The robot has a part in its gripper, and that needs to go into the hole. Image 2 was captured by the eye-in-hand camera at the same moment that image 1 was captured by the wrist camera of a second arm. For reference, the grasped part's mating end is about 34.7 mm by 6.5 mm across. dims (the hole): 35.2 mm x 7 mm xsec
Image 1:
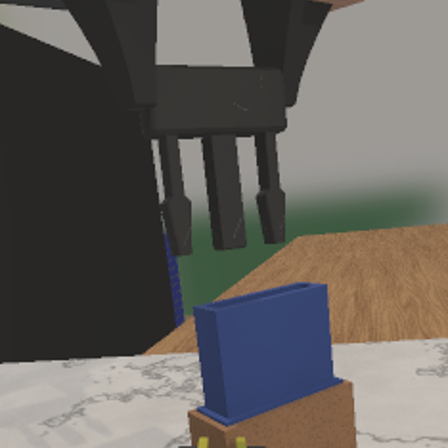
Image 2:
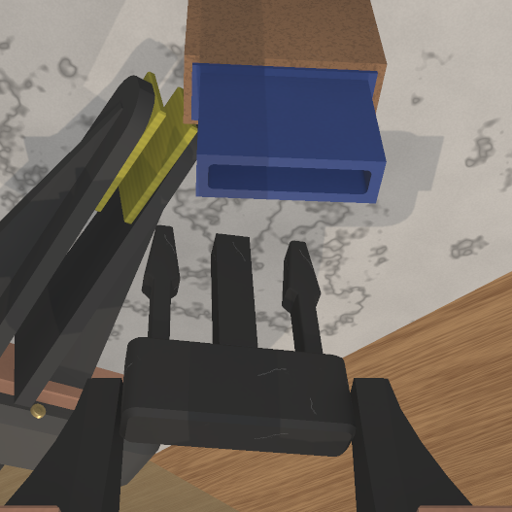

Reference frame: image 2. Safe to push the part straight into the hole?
Not yet. Swing the part's back end 2.0 deg to the left and 2.3 deg further from the camera, pivoting on its leading end. Roll it 7.8 deg anticlockwise, as seen from its back end. Shift the part 13.1 mm to the right and 3.5 mm nearer to the camera. Then guide it straight in.
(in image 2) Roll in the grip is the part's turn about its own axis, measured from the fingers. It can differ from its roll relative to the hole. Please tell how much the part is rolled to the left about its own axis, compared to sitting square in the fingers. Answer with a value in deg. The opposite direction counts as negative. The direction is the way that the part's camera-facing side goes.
-10.9
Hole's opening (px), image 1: (262, 295)
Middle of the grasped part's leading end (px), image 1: (230, 249)
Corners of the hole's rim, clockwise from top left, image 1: (204, 305), (299, 283), (315, 285), (218, 308)
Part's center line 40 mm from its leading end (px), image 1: (213, 93)
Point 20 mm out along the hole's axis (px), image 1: (255, 226)
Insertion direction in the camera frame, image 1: [0.11, 0.97, 0.20]
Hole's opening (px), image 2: (289, 179)
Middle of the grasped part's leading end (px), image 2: (229, 244)
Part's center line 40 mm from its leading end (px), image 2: (237, 408)
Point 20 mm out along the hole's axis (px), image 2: (294, 246)
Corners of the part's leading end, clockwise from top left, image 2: (156, 224), (306, 242), (299, 263), (152, 247)
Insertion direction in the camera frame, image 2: [-0.01, -0.71, 0.71]
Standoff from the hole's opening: 15.5 mm
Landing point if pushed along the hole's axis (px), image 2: (229, 194)
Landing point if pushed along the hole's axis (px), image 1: (236, 305)
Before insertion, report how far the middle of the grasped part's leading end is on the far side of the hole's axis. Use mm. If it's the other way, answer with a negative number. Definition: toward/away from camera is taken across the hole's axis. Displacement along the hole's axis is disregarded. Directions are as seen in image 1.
-11.3
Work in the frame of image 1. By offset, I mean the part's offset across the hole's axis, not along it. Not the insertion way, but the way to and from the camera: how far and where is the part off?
11.3 mm too close to the camera
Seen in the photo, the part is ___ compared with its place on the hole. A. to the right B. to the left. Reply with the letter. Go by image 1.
B
